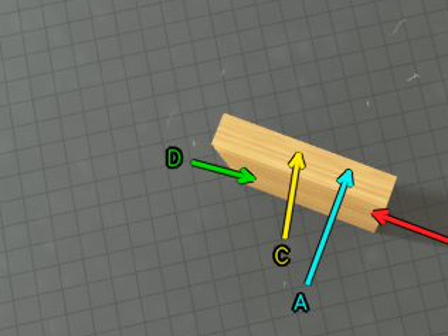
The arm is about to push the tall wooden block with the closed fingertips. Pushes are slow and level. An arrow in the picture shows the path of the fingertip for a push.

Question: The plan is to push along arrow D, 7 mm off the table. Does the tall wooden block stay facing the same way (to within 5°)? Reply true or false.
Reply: true
